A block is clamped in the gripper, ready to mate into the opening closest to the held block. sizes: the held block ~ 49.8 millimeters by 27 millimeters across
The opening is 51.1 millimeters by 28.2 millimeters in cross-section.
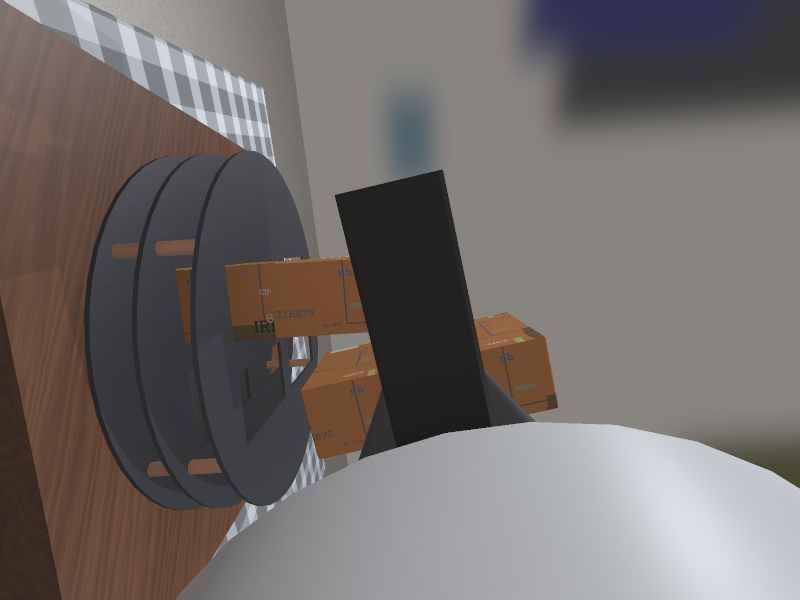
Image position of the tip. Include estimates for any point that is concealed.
(322, 399)
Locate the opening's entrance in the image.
(265, 386)
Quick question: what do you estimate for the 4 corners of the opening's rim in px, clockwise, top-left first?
(238, 374), (279, 341), (285, 395), (247, 446)
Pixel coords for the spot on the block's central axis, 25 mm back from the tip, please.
(379, 386)
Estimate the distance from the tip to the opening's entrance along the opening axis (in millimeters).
25.6
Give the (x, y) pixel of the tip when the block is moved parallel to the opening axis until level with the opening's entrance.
(262, 402)
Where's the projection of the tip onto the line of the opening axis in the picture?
(323, 383)
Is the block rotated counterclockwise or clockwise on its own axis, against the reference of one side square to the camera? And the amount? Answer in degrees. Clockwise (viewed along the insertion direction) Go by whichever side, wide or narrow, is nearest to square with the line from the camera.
19° counterclockwise
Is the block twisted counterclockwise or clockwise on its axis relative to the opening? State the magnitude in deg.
0°
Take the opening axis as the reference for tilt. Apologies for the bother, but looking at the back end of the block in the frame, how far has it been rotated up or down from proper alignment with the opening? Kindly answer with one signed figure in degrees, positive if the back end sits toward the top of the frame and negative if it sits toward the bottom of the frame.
+9°
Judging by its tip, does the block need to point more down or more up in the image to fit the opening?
up
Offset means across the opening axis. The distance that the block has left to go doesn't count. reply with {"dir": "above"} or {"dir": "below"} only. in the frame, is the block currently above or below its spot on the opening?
{"dir": "below"}
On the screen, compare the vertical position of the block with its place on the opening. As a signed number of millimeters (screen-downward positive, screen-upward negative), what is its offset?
+6.6 mm
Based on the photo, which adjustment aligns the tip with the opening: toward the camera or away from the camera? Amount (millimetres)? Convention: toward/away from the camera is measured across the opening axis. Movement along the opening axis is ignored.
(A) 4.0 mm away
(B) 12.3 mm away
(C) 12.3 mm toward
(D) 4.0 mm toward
A
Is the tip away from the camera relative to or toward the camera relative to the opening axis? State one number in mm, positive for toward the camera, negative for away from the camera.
4.0
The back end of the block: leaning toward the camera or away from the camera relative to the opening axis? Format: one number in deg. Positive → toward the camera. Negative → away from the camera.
3
